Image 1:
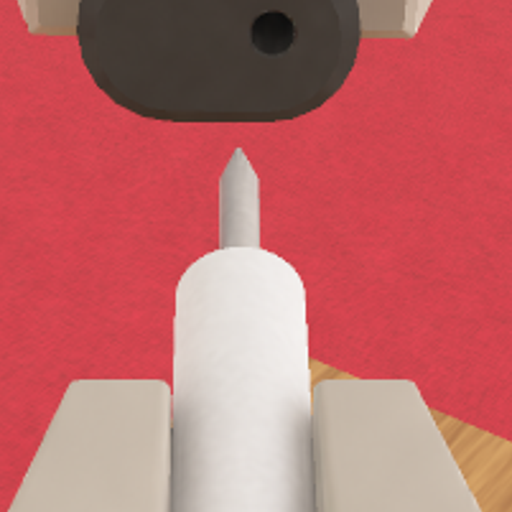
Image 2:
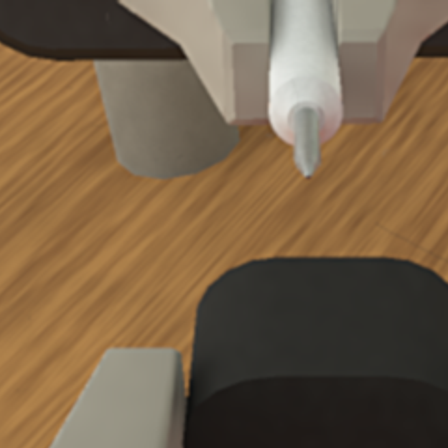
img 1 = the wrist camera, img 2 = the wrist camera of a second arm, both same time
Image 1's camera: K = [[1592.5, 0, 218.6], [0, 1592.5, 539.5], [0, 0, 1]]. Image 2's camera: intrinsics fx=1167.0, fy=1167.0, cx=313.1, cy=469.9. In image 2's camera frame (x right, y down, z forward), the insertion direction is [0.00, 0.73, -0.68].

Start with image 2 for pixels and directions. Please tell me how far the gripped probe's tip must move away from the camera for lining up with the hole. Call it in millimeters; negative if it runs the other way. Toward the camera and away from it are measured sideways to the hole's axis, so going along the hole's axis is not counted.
0
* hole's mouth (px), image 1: [272, 34]
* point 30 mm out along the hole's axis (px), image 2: [284, 126]
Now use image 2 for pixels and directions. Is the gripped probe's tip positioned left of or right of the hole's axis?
right
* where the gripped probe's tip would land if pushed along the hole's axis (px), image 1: [241, 38]
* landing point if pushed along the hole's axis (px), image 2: [307, 315]
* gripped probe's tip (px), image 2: [308, 177]
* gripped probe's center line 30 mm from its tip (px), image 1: [241, 442]
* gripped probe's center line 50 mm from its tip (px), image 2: [302, 16]
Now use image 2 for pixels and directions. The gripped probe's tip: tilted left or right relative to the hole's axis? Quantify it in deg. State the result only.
right, 1°
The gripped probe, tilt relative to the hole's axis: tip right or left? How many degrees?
right, 1°
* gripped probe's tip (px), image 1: [238, 149]
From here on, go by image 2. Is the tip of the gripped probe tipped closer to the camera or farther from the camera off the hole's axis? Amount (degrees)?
closer, 9°
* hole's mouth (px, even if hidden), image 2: [278, 311]
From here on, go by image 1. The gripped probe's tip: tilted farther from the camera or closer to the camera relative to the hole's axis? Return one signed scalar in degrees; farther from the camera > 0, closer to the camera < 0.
-9
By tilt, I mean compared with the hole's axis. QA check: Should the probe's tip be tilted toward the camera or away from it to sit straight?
The tip should be tilted 9° away from the camera.
